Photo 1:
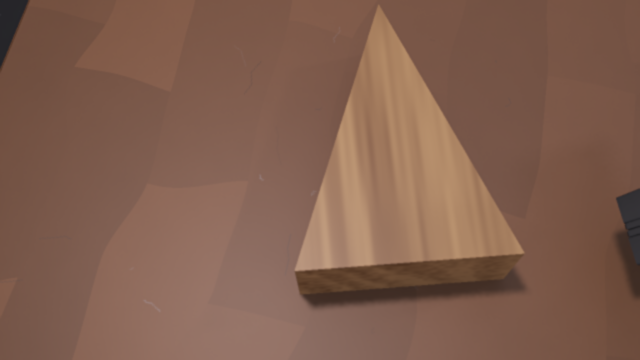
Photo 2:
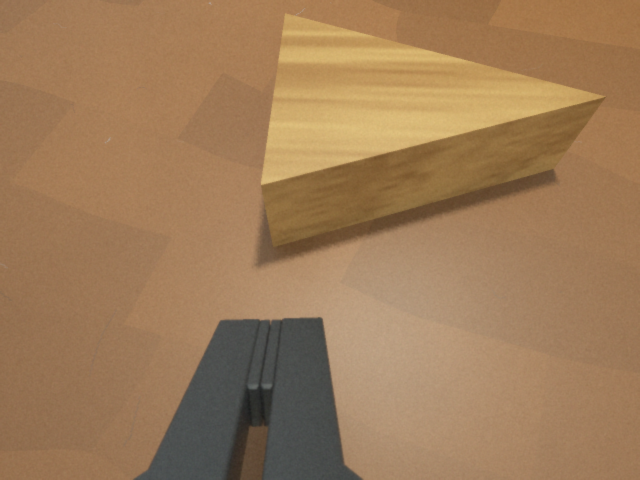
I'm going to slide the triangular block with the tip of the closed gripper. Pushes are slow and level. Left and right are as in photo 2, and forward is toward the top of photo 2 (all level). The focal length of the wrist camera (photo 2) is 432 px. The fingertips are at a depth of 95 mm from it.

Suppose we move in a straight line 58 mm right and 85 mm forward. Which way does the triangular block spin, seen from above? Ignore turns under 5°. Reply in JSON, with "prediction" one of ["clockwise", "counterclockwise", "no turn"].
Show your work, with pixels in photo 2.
The push goes from [272, 336] to [471, 72].
In photo 2, it goes mostly up.
The center of mass is at [377, 130]. Projected to the push's height, it's at [381, 107].
The push's line passes right of the center of mass.
Pushing up, right of the center of mass, turns it counterclockwise.
Answer: {"prediction": "counterclockwise"}
